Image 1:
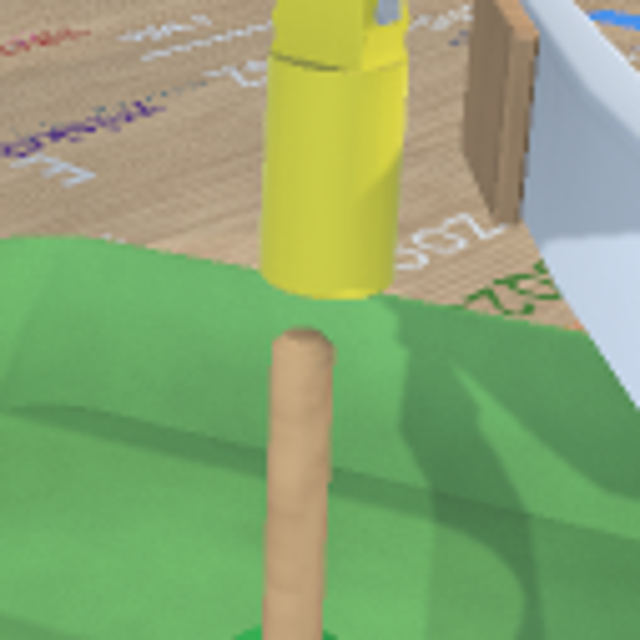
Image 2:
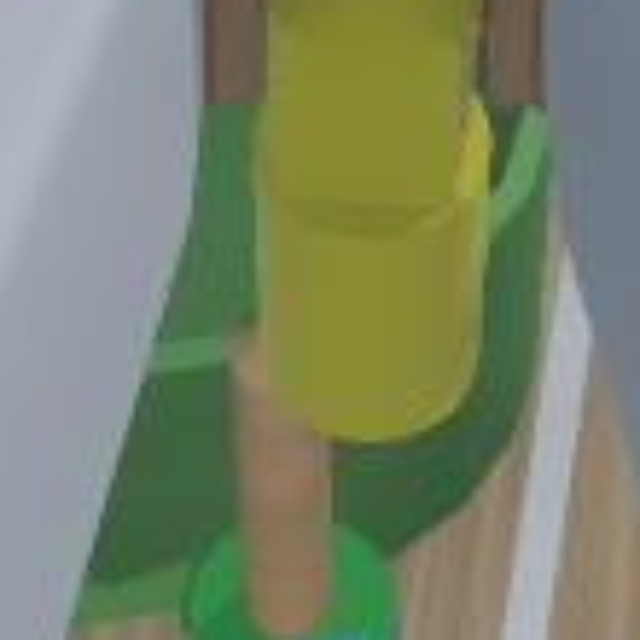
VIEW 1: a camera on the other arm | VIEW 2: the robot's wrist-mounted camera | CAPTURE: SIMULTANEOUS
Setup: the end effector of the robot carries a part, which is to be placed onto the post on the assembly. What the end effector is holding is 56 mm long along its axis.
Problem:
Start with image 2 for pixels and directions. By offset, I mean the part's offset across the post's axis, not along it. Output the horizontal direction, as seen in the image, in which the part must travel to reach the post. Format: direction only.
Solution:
left

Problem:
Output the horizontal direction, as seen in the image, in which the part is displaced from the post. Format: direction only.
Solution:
right

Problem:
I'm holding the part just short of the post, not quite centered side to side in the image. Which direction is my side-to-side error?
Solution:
Rightward.

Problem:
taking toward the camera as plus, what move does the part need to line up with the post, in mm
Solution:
-5.8 mm

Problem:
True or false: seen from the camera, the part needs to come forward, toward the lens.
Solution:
False

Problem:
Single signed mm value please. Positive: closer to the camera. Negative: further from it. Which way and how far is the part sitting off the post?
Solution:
5.8
